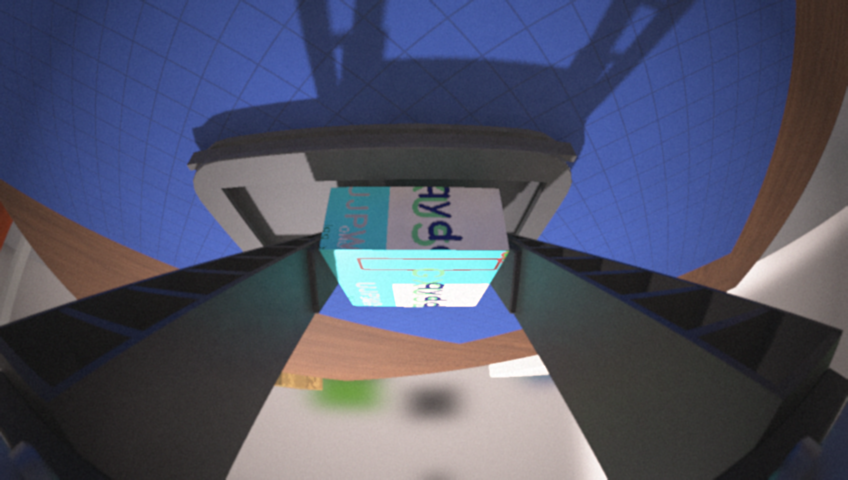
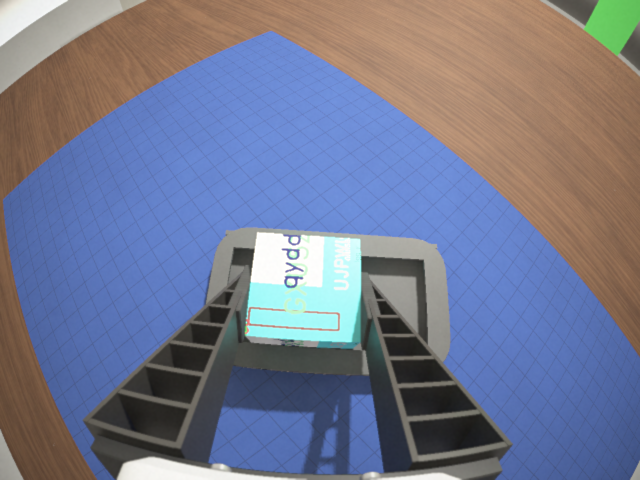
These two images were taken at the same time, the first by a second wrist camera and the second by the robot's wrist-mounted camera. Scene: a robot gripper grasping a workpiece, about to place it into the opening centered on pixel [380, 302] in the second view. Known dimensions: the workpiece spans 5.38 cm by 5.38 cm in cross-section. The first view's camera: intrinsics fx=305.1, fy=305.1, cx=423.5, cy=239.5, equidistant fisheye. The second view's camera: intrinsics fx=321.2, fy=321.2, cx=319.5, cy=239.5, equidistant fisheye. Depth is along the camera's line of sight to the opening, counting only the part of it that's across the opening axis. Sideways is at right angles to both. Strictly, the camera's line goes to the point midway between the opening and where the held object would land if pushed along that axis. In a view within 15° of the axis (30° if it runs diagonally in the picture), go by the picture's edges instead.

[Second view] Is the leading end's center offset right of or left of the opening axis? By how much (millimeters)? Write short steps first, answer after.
Leading end at (304, 298), opening at (380, 302)
Gap along the axis ≈ 2.6 mm
Pushed straight in, it lands at (304, 299)
Its miss has a component of 71.7 px left
Scale that way ≈ 1.78 px/mm
Offset = 71.7 / 1.78 = 40.3 mm
Answer: left, 40.3 mm
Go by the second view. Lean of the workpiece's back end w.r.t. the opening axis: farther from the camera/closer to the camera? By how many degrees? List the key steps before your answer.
If it were straight, the workpiece would be seen about 15° from end-on
It's seen about 17° from end-on
Its back end leans 17 - 15 = 2° farther from the camera, so its leading end points closer to the camera
Answer: farther, 2 degrees
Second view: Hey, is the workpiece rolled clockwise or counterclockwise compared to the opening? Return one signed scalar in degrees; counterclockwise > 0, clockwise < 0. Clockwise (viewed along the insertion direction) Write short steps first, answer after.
Across its leading end, its midline runs from (256, 294) to (353, 300)
Matched to the opening, that would run from (256, 293) to (353, 301)
So it's rolled about 1° counterclockwise
Answer: 1
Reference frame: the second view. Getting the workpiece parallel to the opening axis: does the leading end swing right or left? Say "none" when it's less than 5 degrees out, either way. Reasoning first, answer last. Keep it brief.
Leading end at (304, 298)
20 mm back along its center line: (305, 286)
If it were straight, that would be at (304, 287)
The difference has a component of 0.8 px right
At about 2.02 px/mm, that's 0.8 / 2.02 = 0.4 mm
Its back end leans asin(0.4 / 20) = 1° that way, so its leading end points left
Answer: none
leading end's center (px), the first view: (414, 230)
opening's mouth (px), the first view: (308, 227)
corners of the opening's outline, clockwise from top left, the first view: (220, 188), (368, 179), (381, 258), (273, 258)
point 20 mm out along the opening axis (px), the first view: (301, 273)
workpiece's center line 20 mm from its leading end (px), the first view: (414, 278)
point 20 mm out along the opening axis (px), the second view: (389, 292)
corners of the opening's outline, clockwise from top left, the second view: (333, 254), (424, 259), (428, 350), (329, 348)
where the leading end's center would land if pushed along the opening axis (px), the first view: (414, 225)
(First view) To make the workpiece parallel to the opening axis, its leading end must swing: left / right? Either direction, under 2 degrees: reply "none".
none
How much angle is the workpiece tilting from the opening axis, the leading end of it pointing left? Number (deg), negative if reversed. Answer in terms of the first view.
-1
